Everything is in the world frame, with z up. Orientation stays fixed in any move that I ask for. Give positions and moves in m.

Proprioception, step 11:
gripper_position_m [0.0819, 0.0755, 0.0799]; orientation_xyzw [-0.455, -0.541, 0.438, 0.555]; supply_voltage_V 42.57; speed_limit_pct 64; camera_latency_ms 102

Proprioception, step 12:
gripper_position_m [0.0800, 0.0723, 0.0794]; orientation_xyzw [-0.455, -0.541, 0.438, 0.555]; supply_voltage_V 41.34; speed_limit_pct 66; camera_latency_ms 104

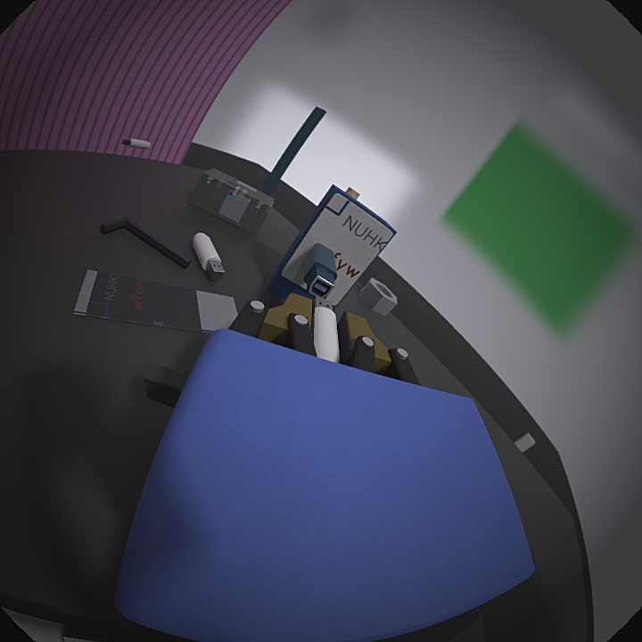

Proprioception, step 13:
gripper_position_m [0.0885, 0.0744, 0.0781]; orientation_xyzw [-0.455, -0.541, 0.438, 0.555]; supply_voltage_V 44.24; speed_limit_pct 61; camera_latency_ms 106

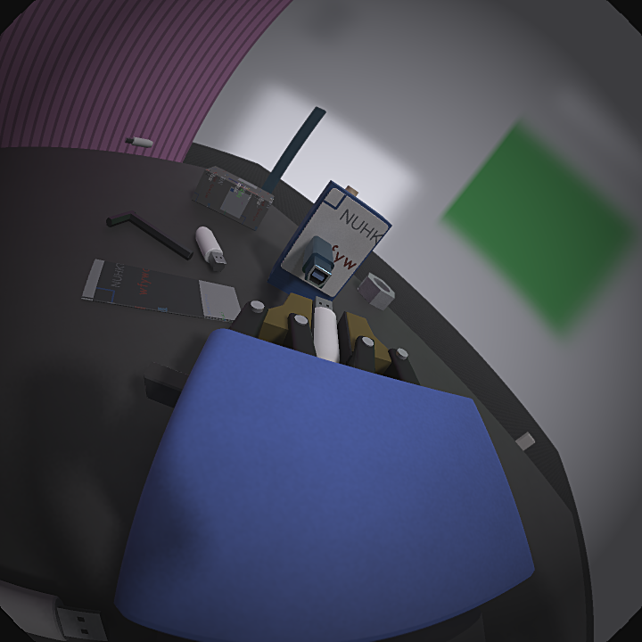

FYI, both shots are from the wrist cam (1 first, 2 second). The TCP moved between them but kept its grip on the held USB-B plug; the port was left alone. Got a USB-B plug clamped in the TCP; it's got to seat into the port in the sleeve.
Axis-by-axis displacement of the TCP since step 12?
[0.0085, 0.0021, -0.0013]
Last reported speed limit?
61%
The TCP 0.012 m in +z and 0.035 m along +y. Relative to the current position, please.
[0.0000, 0.0350, 0.0120]
